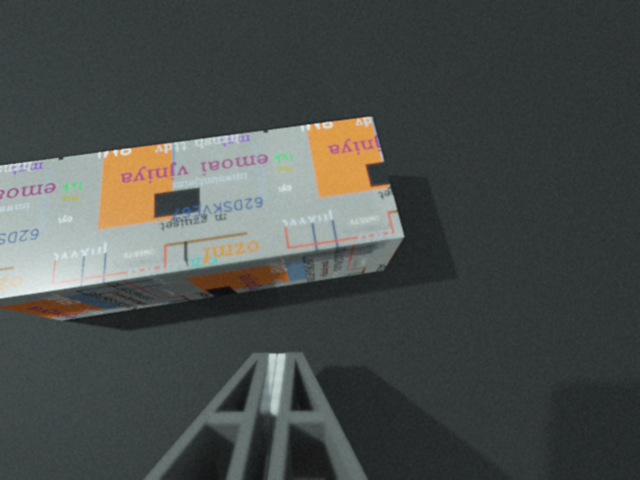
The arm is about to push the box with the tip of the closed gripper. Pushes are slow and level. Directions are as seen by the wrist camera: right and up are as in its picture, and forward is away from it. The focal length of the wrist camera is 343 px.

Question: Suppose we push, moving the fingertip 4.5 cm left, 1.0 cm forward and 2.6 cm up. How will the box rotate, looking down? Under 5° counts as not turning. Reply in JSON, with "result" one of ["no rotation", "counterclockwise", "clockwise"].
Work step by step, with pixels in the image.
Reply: The push goes from (279, 374) to (115, 261).
In the image, it goes mostly left.
The center of mass is at (209, 223). Projected to the push's height, it's at (207, 219).
The push's line passes below the center of mass.
Pushing left, below the center of mass, turns it clockwise.
Answer: {"result": "clockwise"}
